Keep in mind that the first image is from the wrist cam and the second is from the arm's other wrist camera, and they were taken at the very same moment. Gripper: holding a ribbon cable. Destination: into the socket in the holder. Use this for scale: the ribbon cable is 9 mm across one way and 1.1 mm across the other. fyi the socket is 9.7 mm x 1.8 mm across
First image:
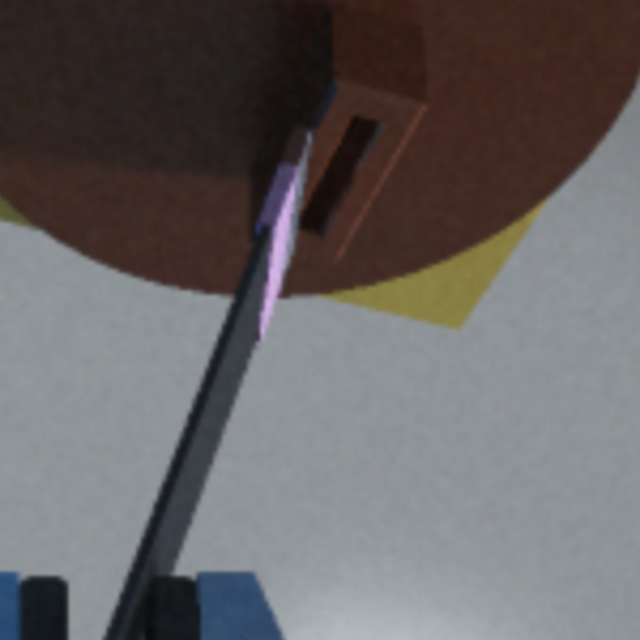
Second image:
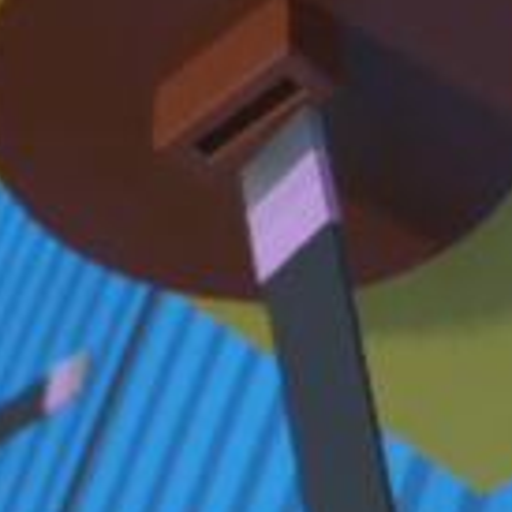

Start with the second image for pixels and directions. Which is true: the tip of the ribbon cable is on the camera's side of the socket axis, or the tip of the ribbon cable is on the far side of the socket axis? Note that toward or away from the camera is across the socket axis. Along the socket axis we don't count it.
far side
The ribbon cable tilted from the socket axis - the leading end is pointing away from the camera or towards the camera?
towards
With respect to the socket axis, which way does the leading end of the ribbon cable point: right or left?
left
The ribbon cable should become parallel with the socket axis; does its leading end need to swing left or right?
right
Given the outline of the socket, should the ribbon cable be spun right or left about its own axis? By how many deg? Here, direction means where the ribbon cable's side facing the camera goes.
15° right
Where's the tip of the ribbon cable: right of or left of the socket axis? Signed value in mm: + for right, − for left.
2.3
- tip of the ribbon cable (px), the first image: (294, 189)
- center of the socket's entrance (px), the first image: (335, 180)
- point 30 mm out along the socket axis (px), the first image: (349, 571)
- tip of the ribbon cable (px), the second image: (277, 140)
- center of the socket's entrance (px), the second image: (246, 120)
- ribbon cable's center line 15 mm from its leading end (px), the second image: (310, 314)
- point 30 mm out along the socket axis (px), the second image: (244, 442)
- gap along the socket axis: 0.8 mm
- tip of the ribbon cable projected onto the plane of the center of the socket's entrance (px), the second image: (277, 133)
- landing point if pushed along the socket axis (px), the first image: (294, 179)
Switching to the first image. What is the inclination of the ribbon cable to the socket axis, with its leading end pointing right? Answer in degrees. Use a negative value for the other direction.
13
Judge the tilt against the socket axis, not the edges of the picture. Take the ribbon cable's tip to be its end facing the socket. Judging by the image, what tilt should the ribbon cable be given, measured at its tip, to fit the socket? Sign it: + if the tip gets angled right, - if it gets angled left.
-13°
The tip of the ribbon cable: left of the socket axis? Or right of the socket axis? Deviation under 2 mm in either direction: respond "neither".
left
